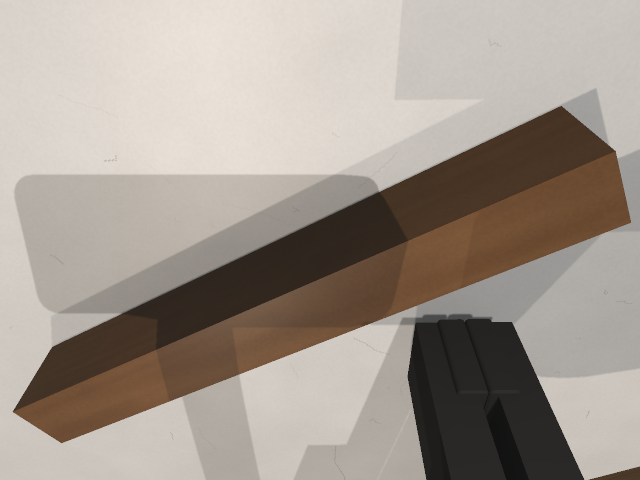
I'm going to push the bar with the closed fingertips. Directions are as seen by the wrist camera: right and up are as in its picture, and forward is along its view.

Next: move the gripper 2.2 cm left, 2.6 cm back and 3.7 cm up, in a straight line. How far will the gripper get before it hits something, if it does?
About 1.9 cm
